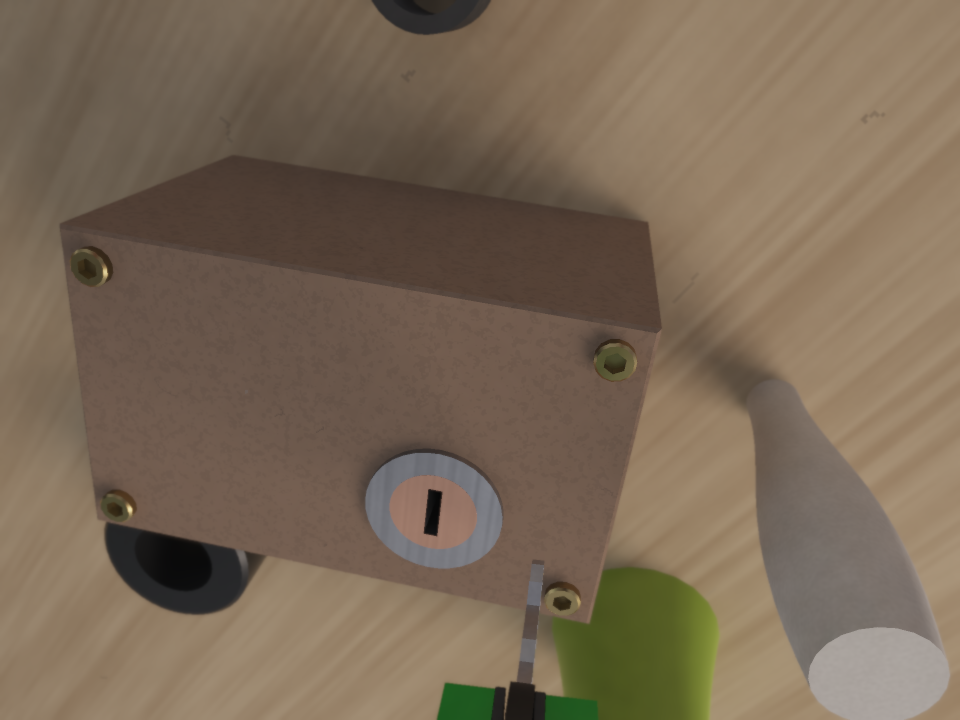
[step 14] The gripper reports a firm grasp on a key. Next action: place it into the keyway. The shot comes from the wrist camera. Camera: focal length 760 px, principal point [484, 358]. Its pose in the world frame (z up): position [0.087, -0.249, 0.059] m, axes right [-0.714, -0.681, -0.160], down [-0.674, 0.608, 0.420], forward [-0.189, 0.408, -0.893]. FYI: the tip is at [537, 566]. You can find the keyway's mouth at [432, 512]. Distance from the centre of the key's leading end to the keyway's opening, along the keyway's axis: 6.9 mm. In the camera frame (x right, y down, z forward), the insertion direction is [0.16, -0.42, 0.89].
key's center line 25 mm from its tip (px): [523, 692]
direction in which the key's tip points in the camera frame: [0.14, -0.37, 0.92]
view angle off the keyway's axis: 39°
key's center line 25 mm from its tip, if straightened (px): [518, 700]
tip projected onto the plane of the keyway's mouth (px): [542, 538]
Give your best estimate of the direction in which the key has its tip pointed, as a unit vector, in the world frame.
[-0.02, 0.06, -1.00]
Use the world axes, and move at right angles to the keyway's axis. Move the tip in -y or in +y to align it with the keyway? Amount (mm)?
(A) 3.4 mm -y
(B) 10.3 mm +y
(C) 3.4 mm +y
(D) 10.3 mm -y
B
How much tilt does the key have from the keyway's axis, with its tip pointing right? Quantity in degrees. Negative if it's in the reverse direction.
-1
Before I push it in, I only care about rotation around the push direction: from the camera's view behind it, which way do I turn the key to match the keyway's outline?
Clockwise
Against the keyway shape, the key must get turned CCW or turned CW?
CW
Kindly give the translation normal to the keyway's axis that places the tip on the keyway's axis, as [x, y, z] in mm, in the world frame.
[15.0, 10.3, 0.0]
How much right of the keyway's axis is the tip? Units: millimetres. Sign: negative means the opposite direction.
+18.2
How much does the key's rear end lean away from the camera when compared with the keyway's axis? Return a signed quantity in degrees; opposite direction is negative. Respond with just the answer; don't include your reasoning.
-3
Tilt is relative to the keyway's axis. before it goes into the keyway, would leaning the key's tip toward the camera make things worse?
no
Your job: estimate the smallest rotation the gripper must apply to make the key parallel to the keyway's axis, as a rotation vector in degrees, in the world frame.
[-3, -1, 0]
